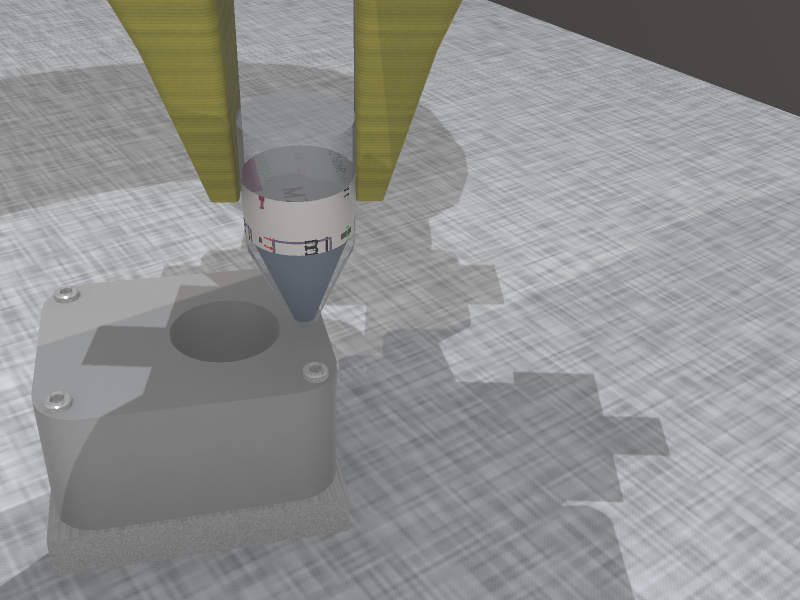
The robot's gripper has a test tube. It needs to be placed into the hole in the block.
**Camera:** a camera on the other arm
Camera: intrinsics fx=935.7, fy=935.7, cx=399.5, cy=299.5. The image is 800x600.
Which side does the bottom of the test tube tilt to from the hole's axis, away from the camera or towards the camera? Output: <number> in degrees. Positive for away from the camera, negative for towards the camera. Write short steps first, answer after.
Bottom at [304, 318]
50 mm back along its center line: [295, 119]
If it were straight, that would be at [301, 112]
The difference has a component of 6.9 px towards the camera
At about 1.88 px/mm, that's 6.9 / 1.88 = 3.7 mm
Its rear end leans asin(3.7 / 50) = 4° that way, so its bottom points away from the camera
Answer: 4
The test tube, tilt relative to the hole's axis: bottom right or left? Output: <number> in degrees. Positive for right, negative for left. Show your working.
Bottom at [304, 318]
50 mm back along its center line: [295, 119]
If it were straight, that would be at [301, 112]
The difference has a component of 6.9 px left
At about 5.01 px/mm, that's 6.9 / 5.01 = 1.4 mm
Its rear end leans asin(1.4 / 50) = 2° that way, so its bottom points right
Answer: 2
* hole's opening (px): [225, 329]
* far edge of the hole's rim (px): [225, 300]
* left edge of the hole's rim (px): [169, 332]
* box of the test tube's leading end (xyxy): [291, 310, 317, 326]
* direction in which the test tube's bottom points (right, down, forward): [-0.03, 0.80, 0.60]
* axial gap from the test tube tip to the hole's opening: 3.2 mm
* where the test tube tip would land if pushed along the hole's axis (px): [304, 329]
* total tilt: 4 degrees
